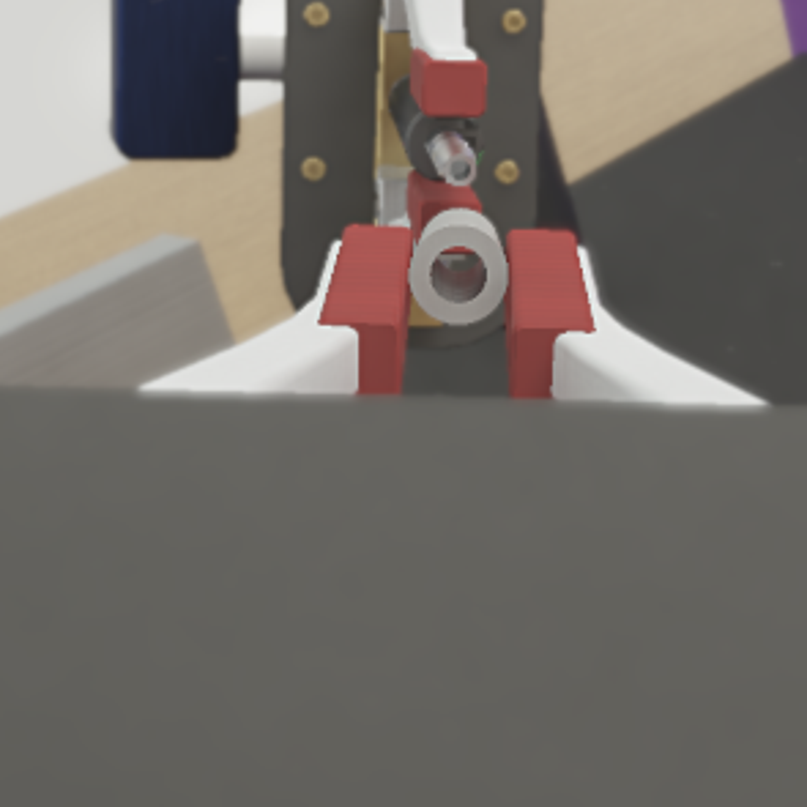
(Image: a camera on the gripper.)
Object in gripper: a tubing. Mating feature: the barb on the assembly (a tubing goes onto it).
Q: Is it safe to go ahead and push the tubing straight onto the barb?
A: Not yet. Tilt the tubing's back end 6° right and 8° down in the image, pivoting on its leading end. Move the tubing 0.6 mm right and 10.4 mm up in the image. Then guide it straight on.
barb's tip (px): [460, 170]
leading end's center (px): [459, 248]
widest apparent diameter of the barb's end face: 33 px
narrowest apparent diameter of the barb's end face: 32 px
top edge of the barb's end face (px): [459, 153]
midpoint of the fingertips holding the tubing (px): [458, 263]
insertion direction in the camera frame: [-0.12, -0.14, 0.98]
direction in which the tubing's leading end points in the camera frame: [-0.02, 0.00, 1.00]
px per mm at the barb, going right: 6.9

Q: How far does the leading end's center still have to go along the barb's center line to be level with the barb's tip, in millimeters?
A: Can't tell exactly when looking along the axis: roughly 0 to 12 mm. A look from the side would help.
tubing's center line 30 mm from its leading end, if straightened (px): [485, 307]
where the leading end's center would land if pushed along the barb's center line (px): [456, 241]
